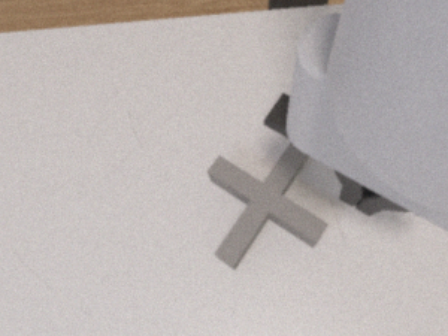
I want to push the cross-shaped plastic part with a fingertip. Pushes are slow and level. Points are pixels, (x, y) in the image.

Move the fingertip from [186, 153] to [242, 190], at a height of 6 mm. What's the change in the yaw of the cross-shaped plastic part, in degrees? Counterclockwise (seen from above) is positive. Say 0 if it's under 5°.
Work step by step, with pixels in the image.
In the image, it goes mostly right.
The center of mass is at [265, 201].
The push's line passes through the center of mass.
Pushing right, through the center of mass, slides it with almost no turn.
Answer: 0
